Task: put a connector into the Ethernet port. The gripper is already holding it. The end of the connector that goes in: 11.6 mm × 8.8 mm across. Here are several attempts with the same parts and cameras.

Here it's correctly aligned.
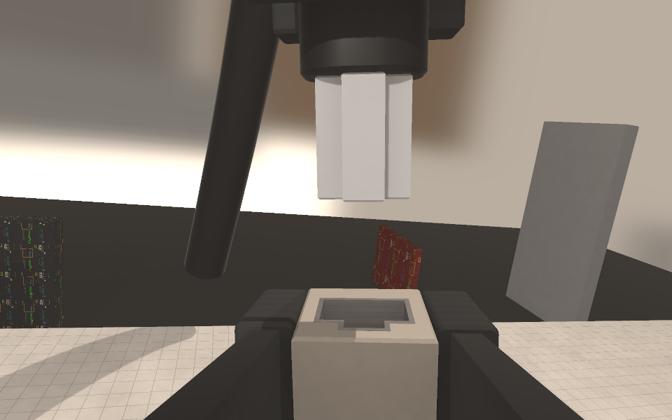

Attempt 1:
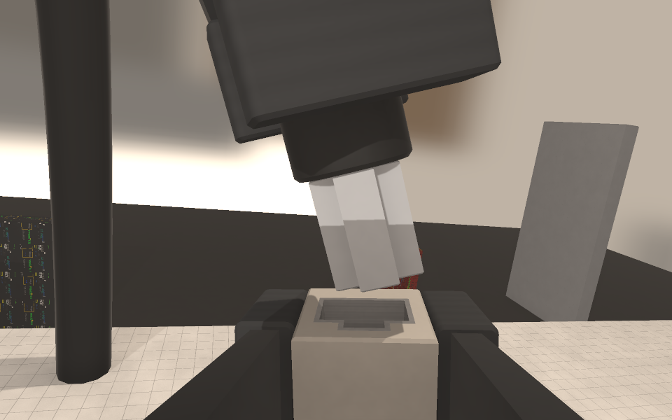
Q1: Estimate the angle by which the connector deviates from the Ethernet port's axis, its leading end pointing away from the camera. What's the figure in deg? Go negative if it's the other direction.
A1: 0
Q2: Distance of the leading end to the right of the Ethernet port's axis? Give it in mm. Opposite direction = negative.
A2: 2
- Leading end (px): x=379, y=274
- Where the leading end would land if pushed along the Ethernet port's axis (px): x=378, y=310

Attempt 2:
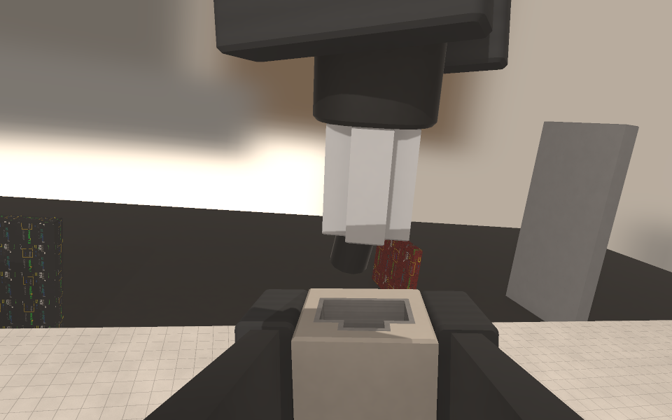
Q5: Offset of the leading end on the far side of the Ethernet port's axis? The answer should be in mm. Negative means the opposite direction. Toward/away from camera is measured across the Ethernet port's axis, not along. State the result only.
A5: 2
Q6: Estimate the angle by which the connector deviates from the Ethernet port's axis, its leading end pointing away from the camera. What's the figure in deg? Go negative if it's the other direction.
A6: 9
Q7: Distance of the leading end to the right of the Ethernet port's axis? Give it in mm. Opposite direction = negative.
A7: 0
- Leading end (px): x=365, y=229
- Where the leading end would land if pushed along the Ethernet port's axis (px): x=366, y=302

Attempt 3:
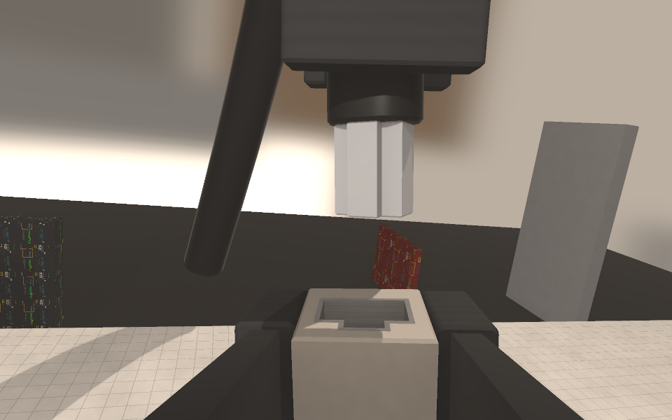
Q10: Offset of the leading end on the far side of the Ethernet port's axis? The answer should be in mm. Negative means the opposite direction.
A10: 15
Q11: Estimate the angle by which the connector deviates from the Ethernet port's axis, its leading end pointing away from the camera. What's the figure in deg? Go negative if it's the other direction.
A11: -4
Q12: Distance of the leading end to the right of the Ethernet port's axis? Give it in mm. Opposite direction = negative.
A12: 2
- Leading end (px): x=374, y=214
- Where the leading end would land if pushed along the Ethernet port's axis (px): x=374, y=275

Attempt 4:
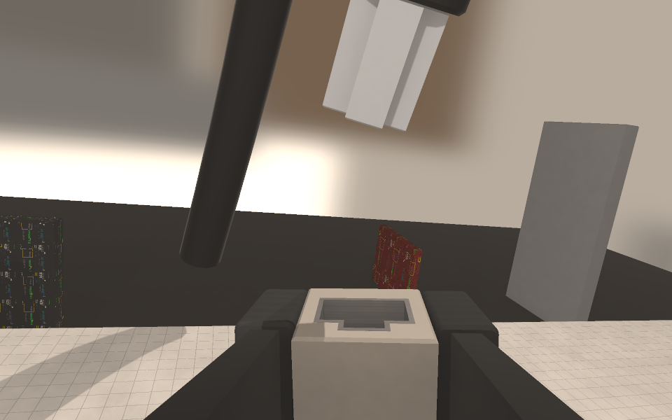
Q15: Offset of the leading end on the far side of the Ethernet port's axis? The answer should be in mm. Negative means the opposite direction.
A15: 5
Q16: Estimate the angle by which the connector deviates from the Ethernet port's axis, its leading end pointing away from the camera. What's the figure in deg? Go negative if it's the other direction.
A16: 18
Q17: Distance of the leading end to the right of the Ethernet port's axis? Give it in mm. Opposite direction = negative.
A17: 0
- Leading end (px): x=364, y=113
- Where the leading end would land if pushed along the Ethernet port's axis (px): x=365, y=296

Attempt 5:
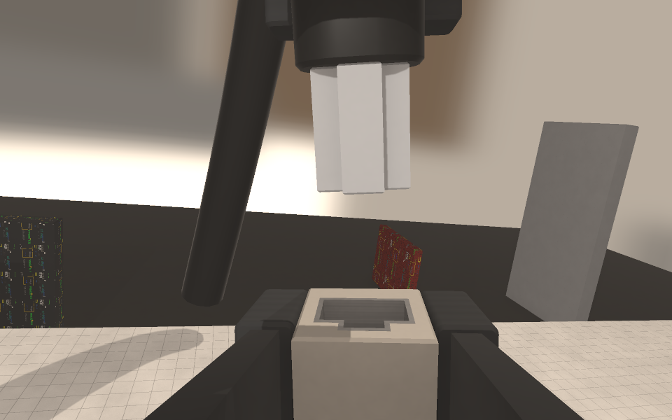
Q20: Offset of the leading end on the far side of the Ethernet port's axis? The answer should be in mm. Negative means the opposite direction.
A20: 0
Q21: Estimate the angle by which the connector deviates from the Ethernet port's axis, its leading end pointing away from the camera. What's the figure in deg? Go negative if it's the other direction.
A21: 3
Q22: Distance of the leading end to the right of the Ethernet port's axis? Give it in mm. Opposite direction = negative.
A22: 0
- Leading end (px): x=363, y=186
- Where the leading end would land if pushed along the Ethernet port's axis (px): x=363, y=309

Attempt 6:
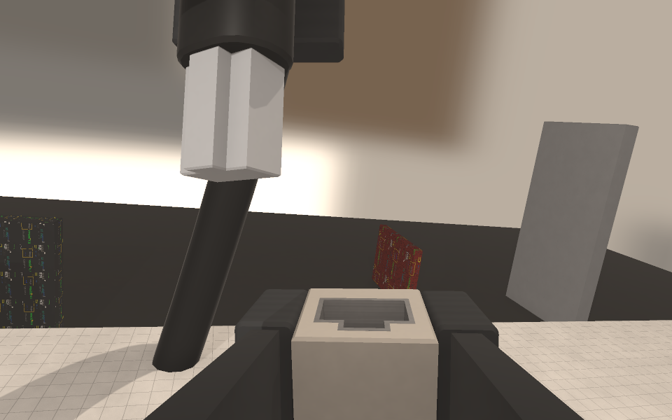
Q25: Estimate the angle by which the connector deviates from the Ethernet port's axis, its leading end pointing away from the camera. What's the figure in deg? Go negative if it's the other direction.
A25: -15
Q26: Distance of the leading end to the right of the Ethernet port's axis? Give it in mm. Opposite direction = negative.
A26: -17
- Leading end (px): x=230, y=176
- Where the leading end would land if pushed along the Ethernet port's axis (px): x=238, y=311

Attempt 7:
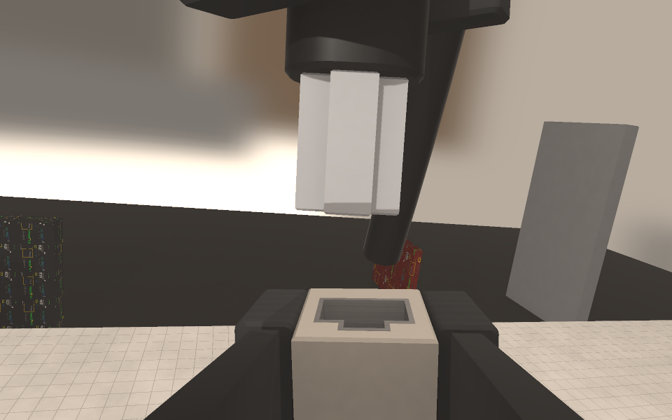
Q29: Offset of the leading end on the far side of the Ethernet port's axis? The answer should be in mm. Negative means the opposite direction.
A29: -6
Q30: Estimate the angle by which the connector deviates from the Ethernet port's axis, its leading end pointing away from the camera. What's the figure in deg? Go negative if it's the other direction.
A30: -4
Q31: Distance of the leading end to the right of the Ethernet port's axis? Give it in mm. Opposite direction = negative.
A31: -2
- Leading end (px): x=346, y=209
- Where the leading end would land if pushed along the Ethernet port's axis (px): x=347, y=329
